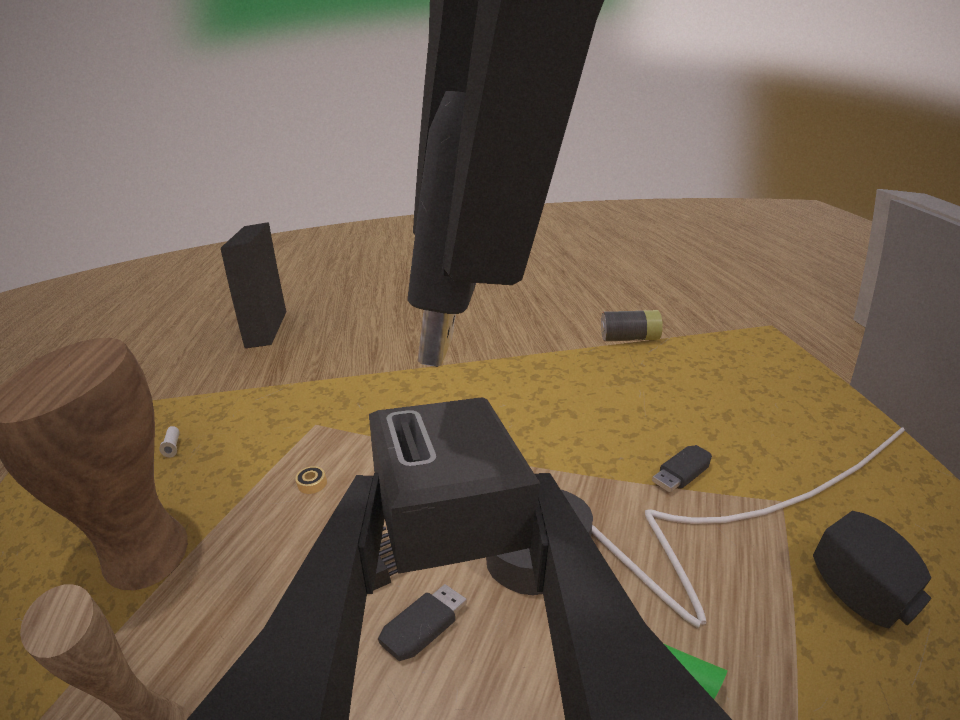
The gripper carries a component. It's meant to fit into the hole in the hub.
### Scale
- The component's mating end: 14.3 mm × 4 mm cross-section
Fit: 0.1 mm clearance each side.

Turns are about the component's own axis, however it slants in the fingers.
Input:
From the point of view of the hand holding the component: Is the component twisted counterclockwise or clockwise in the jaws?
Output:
clockwise

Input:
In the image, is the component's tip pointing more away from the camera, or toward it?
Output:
away

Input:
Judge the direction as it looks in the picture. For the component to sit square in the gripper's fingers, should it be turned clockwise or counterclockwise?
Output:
counterclockwise
